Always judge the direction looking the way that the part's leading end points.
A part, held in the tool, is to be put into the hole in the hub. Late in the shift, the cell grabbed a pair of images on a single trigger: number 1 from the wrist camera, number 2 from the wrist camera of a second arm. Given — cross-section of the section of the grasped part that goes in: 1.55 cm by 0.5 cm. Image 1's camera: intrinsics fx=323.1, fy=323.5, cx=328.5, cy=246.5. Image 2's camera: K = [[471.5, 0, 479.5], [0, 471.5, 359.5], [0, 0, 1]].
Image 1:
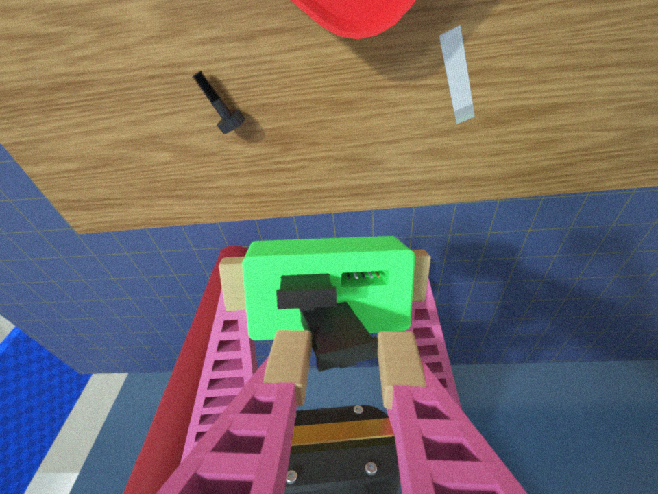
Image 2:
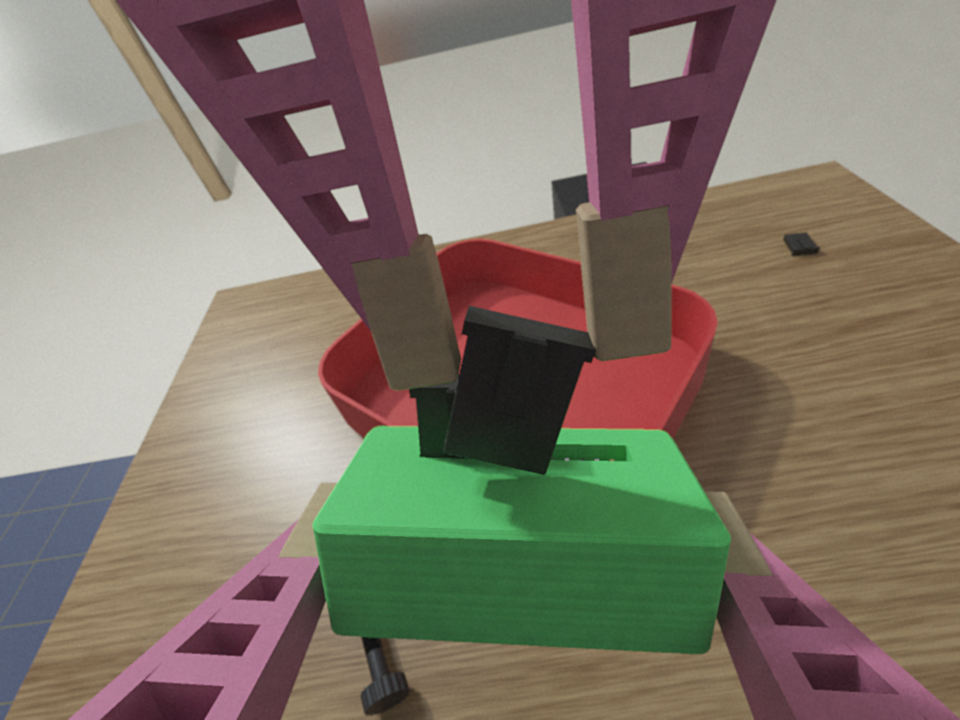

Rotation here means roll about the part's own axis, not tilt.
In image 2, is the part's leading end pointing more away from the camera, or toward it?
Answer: Away
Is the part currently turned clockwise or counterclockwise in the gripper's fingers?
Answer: Clockwise
